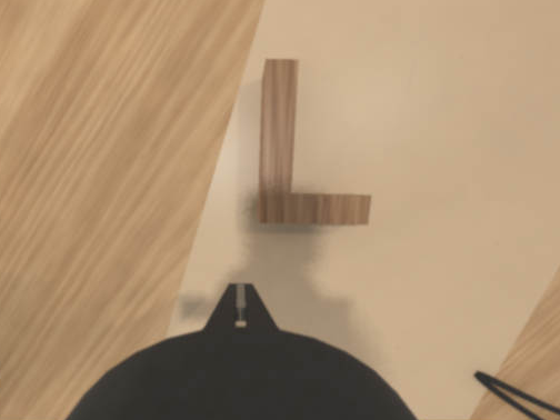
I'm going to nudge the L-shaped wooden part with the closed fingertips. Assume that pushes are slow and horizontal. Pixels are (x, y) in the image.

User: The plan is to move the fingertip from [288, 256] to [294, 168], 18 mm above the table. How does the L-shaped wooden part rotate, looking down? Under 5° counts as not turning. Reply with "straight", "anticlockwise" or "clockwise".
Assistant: straight
